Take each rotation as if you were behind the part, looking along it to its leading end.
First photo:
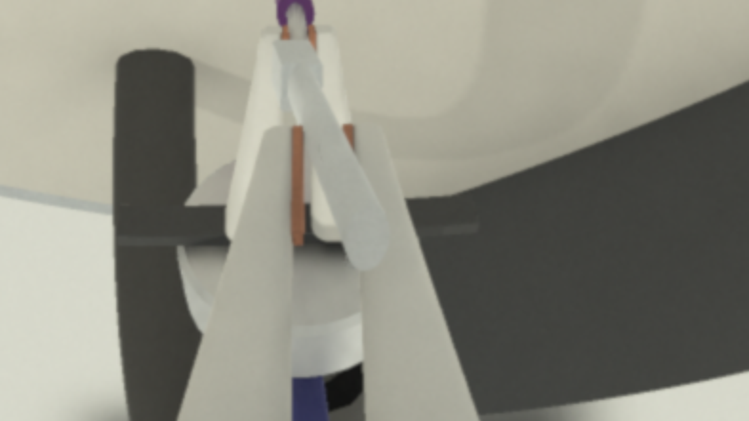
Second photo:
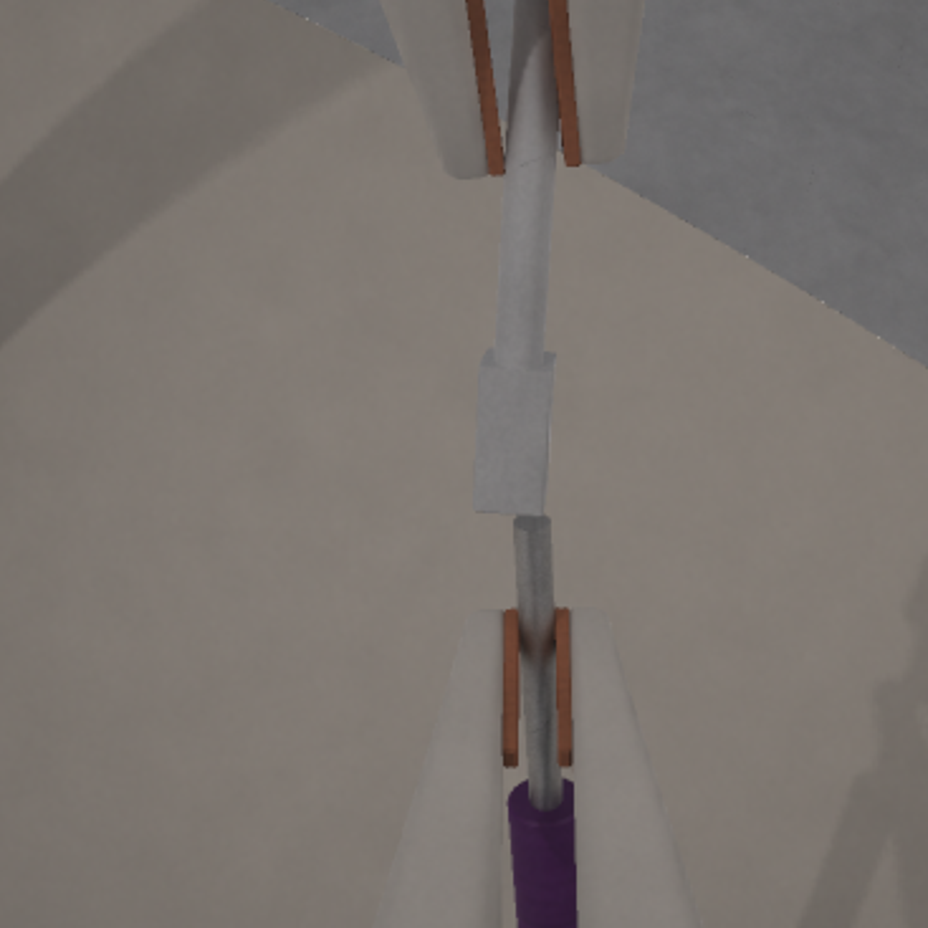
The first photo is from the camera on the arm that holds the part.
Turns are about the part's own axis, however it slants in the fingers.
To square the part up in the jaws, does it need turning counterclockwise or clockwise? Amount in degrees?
counterclockwise, 5 degrees
